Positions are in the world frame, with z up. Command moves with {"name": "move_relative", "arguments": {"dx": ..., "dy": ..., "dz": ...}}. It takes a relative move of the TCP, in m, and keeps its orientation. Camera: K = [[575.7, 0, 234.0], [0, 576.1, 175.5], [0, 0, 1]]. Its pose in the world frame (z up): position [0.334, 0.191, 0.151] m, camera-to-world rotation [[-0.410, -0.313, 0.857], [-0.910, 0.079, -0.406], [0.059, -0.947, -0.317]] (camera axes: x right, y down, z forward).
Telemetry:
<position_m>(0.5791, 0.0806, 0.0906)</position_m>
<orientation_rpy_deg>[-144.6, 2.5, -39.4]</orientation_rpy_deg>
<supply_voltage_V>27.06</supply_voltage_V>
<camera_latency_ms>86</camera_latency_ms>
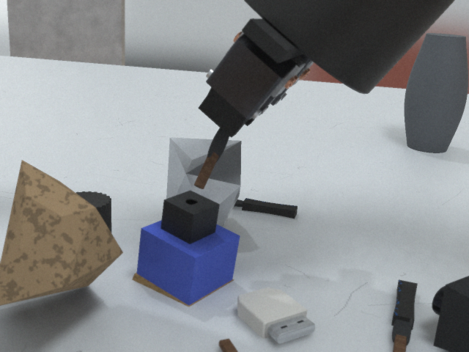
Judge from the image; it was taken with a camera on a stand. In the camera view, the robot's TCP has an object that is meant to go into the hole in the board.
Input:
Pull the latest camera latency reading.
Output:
86 ms
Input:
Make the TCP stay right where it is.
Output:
{"name": "move_relative", "arguments": {"dx": 0.0000, "dy": 0.0000, "dz": 0.0000}}
